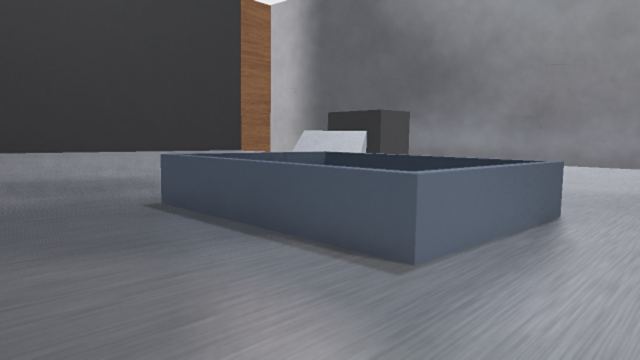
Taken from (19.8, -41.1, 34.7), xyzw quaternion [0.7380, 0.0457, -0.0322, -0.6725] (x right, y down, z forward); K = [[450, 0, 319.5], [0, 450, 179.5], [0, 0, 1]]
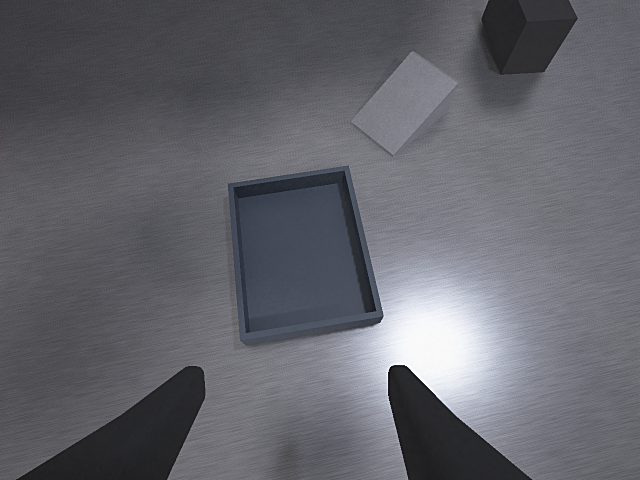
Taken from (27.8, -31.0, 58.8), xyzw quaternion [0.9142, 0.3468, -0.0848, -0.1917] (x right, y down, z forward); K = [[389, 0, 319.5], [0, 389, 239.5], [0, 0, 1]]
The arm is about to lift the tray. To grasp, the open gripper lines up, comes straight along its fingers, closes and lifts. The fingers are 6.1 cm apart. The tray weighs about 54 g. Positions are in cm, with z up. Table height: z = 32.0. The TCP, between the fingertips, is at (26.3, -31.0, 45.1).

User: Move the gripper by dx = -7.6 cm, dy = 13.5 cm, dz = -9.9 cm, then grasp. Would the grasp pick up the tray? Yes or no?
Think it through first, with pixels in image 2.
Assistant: Open fingertips: (315, 170) and (399, 169)
Their height above the table: 3.2 cm
Way in: clear.
Between the pads: nothing. They close 1.1 cm short of it.
Answer: No
